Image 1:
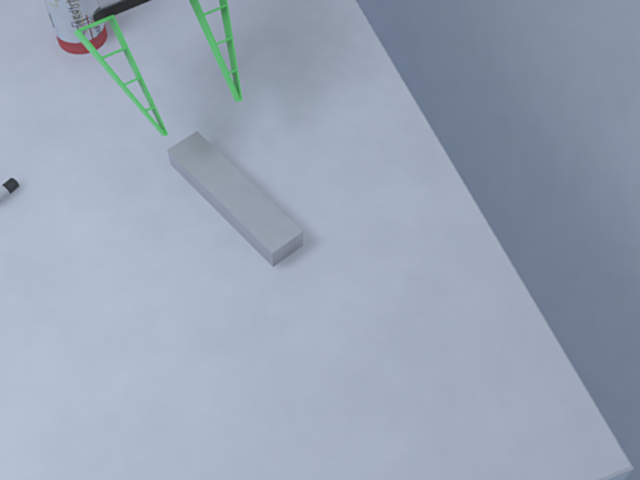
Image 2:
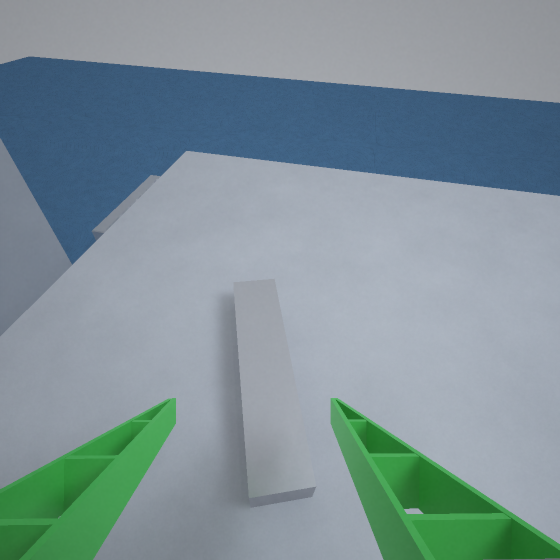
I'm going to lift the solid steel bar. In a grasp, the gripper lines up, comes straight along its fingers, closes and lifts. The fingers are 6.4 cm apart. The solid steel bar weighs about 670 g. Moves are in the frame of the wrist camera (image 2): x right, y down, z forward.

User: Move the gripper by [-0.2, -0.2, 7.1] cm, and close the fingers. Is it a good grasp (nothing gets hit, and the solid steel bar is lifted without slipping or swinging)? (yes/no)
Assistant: yes

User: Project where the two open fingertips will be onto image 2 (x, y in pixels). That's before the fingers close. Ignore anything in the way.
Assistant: [208, 362] and [310, 362]

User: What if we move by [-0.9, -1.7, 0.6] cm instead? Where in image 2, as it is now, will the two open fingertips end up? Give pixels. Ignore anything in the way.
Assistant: [159, 366] and [307, 366]

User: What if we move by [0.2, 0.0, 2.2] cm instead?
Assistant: [195, 392] and [327, 392]

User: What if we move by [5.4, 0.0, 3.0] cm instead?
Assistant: [302, 387] and [427, 387]

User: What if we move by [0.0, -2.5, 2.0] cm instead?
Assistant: [189, 341] and [324, 342]

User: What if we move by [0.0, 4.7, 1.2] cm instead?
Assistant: [184, 504] and [326, 503]

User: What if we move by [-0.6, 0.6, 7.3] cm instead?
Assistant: [202, 374] and [302, 374]

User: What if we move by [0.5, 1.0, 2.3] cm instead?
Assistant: [200, 412] and [332, 411]
